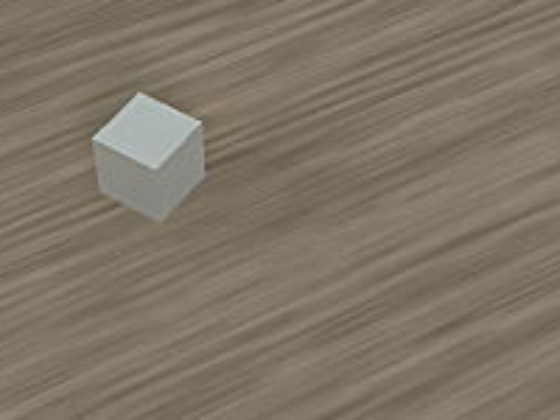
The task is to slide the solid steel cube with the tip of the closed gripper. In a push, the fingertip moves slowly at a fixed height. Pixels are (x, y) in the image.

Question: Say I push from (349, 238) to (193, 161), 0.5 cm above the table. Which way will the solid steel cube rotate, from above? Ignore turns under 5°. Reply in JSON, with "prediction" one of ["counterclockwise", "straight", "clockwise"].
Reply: {"prediction": "counterclockwise"}
